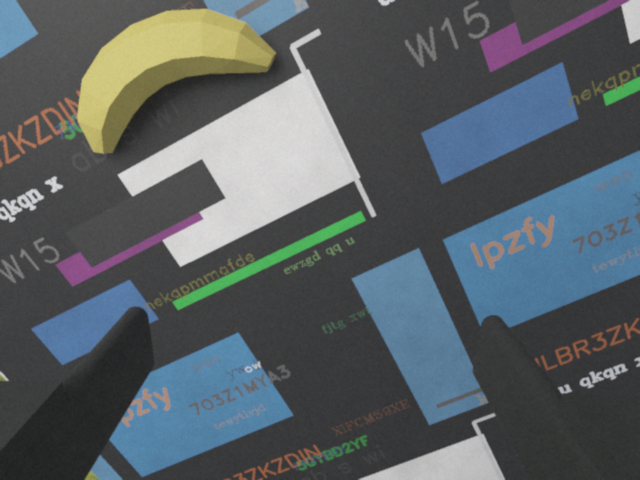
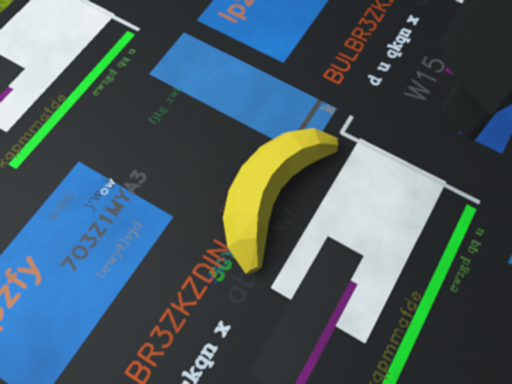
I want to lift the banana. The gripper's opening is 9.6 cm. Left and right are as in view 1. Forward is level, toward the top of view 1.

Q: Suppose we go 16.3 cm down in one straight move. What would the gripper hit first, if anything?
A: Nothing
